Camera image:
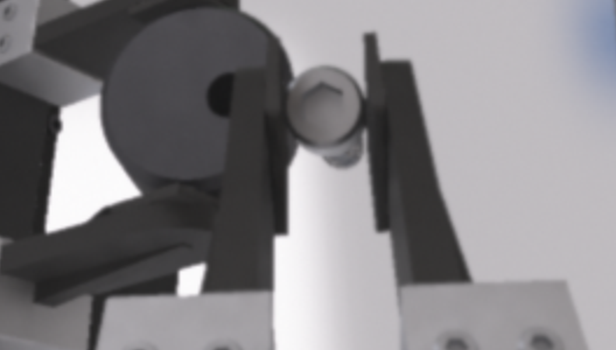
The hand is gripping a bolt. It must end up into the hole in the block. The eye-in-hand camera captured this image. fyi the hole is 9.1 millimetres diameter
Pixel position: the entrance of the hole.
[230, 94]
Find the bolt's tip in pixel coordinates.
[342, 146]
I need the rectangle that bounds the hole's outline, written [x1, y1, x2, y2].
[206, 71, 254, 118]
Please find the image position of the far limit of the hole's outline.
[224, 72]
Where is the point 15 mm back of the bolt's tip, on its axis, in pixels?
[332, 125]
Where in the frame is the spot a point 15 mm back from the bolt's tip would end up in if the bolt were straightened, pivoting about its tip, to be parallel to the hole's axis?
[337, 112]
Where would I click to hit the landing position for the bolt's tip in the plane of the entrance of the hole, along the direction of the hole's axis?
[343, 151]
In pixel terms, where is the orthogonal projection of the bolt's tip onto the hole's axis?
[228, 89]
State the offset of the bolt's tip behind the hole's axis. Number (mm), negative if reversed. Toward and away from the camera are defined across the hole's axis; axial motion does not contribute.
-16
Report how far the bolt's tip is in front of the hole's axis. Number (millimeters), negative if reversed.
16
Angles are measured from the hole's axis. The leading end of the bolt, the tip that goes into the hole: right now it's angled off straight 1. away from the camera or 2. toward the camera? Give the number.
1
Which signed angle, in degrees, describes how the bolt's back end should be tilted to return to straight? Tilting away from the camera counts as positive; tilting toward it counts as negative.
+7°
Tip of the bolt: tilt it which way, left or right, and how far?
5° to the left
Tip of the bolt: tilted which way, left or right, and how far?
5° to the right
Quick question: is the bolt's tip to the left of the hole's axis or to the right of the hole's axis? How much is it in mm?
17 mm right
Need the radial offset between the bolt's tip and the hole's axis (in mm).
23
